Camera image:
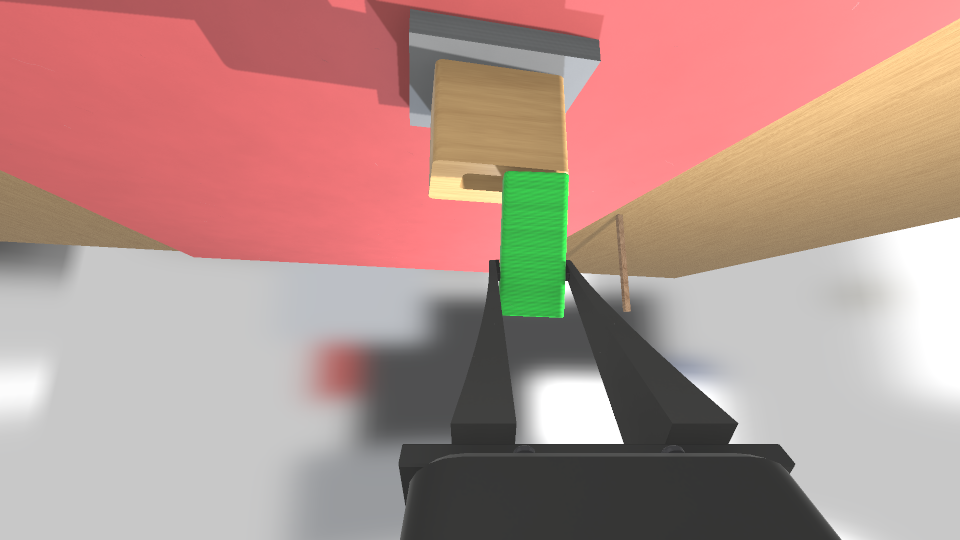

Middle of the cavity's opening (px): (490, 183)
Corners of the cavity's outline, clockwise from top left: (463, 172), (524, 178), (514, 192), (458, 188)
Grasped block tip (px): (534, 176)
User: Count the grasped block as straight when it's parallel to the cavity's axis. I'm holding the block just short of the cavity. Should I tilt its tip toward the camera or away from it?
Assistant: Away from the camera.
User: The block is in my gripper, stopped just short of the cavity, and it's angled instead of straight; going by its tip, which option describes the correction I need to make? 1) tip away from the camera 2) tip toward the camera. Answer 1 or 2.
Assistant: 1
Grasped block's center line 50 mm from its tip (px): (531, 272)
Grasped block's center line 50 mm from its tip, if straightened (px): (537, 270)
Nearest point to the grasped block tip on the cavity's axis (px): (490, 187)
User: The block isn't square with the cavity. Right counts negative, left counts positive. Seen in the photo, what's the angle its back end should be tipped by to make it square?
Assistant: -3.2°
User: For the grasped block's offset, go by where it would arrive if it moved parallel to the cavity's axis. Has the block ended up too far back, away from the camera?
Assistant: No
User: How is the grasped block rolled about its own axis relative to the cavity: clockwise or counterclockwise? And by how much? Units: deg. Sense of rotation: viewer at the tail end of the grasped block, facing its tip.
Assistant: Counterclockwise, 10.5 degrees
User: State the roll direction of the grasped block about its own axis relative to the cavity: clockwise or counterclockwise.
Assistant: Counterclockwise
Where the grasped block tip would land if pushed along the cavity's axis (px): (534, 172)
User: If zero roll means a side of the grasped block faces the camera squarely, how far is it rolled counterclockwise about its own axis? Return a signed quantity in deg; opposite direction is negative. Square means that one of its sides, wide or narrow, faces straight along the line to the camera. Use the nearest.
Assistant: -8.1
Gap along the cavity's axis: 2 mm
